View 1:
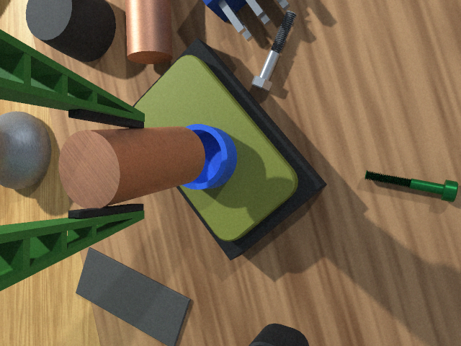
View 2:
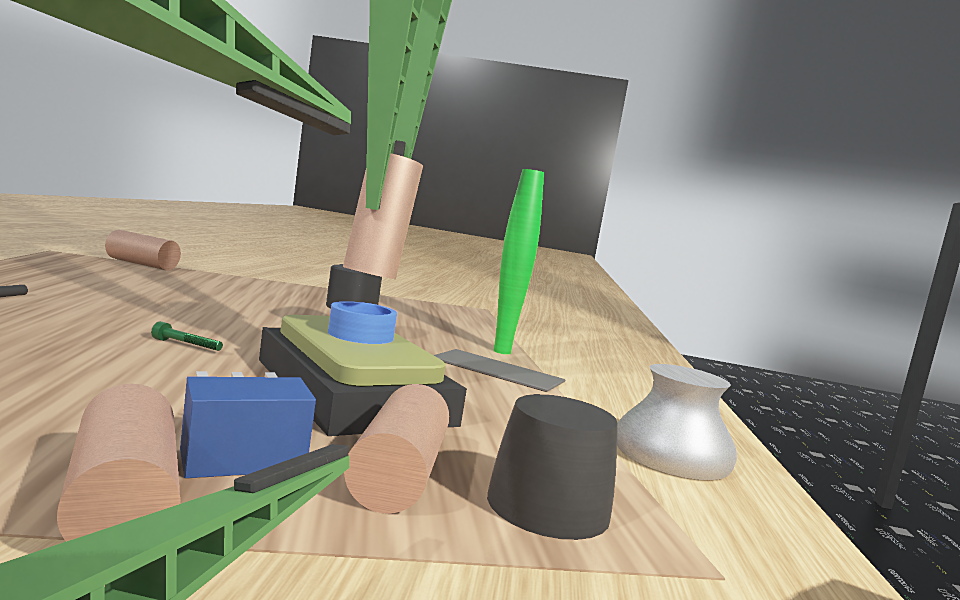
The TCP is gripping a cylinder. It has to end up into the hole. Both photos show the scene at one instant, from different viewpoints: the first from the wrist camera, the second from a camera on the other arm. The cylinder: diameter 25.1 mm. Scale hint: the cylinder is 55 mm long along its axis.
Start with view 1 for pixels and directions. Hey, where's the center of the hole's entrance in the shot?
x=196, y=156

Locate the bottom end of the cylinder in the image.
x=179, y=155

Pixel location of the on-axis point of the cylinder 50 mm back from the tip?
x=98, y=168

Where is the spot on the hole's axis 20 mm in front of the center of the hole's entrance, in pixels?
x=176, y=154

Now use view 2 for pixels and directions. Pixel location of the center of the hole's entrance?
x=364, y=308

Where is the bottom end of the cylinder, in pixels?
x=369, y=273

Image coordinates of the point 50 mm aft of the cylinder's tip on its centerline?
x=394, y=168

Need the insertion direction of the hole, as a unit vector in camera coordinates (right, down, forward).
[-0.16, 0.98, 0.15]

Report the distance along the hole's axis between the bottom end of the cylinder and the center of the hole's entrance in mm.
17.0 mm

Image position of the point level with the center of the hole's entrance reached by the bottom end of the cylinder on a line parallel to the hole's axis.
x=364, y=308

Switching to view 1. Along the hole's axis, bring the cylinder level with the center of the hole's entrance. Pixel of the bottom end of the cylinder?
x=196, y=157

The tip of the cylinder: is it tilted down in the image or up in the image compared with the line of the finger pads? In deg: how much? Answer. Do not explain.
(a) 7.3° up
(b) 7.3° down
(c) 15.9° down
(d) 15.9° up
a

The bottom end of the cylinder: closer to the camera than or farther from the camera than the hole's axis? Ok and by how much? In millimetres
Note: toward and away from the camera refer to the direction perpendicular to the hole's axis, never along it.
Closer, 0.1 mm

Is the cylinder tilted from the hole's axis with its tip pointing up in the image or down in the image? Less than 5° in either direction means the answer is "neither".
Up

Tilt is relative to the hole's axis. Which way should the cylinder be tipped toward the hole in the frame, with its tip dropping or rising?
dropping

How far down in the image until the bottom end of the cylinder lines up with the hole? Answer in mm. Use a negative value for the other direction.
-0.1

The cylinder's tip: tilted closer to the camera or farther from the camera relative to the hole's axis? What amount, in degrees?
Closer, 3.1°

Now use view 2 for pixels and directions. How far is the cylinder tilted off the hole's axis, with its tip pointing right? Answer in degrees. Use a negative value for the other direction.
-5.6

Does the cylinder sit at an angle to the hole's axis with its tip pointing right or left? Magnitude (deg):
Left, 5.6°
